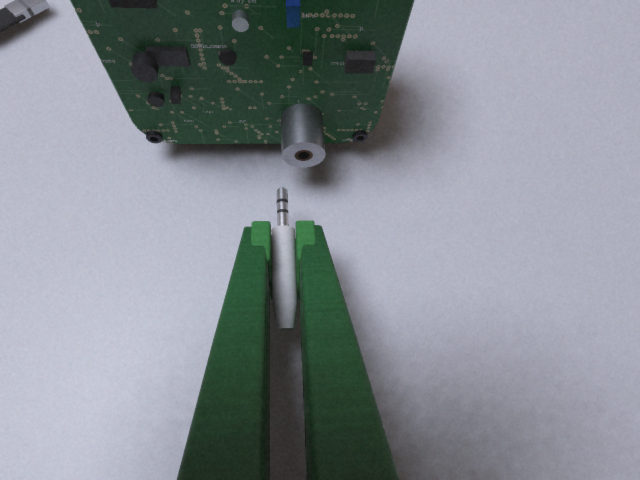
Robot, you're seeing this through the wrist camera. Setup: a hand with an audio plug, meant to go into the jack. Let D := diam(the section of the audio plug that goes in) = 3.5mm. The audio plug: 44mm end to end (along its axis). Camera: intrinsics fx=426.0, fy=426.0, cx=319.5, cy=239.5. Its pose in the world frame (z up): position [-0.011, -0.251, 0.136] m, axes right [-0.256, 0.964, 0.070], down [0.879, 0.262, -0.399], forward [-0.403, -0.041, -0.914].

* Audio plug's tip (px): (282, 189)
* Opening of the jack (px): (303, 155)
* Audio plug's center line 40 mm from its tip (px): (285, 316)
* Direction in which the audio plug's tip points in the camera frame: [-0.06, -0.92, 0.38]
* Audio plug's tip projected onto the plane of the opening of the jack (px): (281, 158)
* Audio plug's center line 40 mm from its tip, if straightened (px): (285, 315)

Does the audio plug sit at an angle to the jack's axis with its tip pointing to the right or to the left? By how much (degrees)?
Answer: 0.0 deg

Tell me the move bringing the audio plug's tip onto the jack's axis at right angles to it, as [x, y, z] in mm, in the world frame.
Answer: [-2.3, 6.9, 1.8]

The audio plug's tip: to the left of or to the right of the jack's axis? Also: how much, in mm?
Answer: Left, 7 mm

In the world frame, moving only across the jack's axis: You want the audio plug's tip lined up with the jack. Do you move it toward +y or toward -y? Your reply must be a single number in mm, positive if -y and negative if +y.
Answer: -7

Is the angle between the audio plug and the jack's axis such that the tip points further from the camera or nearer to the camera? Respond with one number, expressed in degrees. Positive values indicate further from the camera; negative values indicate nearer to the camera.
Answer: -1.2

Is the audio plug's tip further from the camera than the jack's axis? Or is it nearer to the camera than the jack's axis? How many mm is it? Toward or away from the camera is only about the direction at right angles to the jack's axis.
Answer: Further, 2 mm

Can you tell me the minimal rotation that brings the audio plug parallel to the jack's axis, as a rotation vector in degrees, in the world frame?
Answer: [0, -1, 0]
